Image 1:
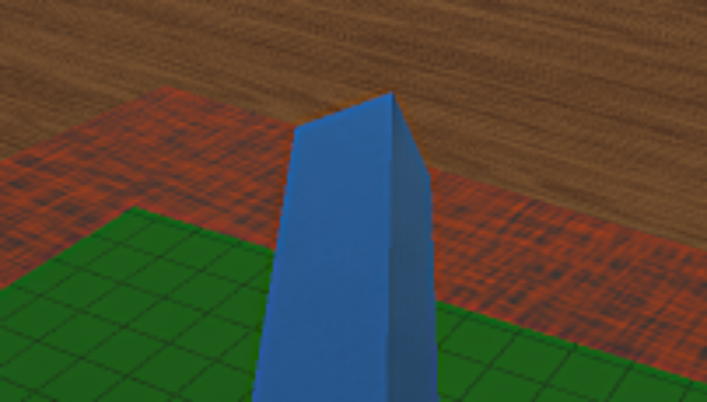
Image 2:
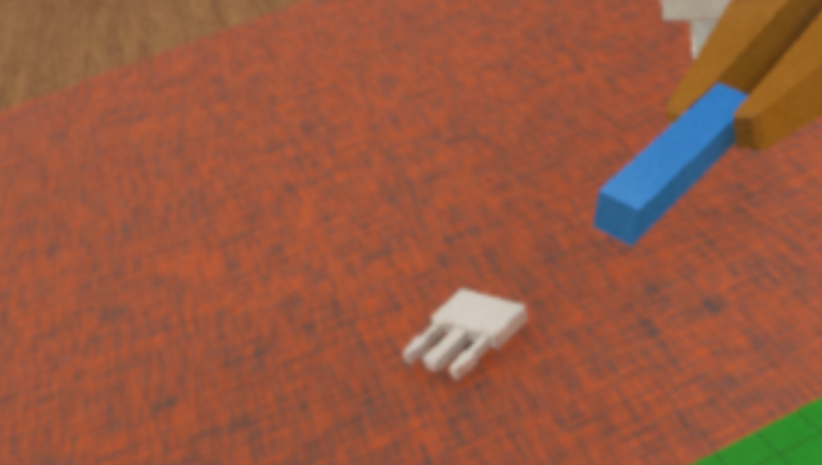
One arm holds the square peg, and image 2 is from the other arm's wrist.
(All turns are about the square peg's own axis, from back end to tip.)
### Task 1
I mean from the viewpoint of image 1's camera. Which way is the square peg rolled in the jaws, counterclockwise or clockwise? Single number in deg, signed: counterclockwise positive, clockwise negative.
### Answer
21.5

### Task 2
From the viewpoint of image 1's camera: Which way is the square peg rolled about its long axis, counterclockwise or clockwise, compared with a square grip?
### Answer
counterclockwise

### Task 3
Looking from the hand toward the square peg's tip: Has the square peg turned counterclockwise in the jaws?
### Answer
yes

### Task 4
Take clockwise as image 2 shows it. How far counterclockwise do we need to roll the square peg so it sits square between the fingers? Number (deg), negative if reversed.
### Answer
21.5

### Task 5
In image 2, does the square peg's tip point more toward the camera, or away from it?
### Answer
toward
